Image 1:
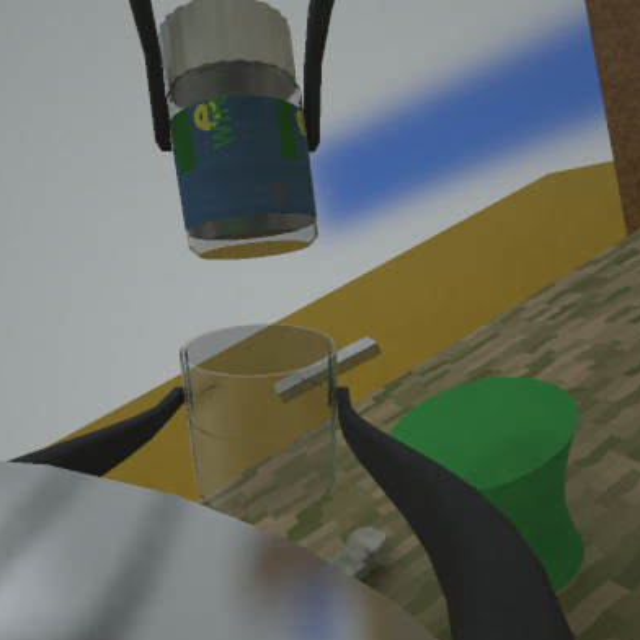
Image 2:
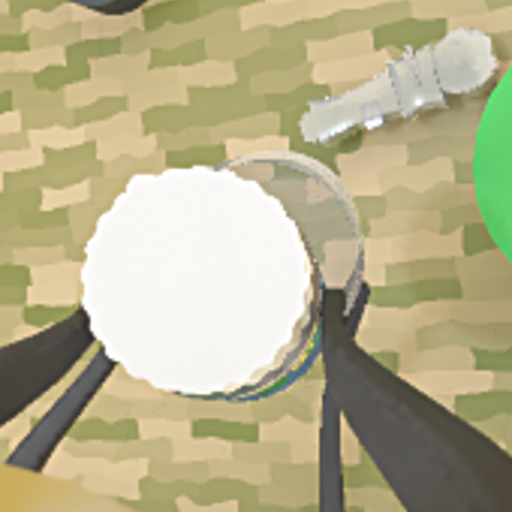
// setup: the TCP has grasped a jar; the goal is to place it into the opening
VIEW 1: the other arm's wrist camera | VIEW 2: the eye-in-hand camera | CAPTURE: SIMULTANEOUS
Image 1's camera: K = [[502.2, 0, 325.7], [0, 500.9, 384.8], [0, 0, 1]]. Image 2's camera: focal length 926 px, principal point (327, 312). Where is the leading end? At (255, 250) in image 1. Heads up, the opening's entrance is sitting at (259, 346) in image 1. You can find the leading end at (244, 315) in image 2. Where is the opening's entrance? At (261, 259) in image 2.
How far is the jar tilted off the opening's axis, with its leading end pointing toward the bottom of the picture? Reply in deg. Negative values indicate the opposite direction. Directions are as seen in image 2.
+17
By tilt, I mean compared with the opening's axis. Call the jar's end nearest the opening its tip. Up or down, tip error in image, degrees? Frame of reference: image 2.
Down 17°
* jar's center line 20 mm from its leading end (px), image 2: (227, 302)
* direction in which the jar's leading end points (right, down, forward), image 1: [0.12, 0.98, 0.14]
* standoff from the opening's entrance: 27 mm
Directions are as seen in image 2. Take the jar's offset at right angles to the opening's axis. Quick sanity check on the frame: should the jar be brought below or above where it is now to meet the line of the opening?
Above
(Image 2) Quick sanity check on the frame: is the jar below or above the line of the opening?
Below
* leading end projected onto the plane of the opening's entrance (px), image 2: (258, 289)
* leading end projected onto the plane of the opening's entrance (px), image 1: (261, 354)
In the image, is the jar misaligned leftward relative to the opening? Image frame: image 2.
Yes
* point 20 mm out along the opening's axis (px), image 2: (252, 274)
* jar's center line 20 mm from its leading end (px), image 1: (243, 165)
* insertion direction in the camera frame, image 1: [0.00, 0.91, 0.41]
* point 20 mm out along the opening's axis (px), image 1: (255, 274)
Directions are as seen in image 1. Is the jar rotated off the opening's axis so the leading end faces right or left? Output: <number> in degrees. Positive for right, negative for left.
+5
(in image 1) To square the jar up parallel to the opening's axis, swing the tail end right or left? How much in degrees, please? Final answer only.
5° right
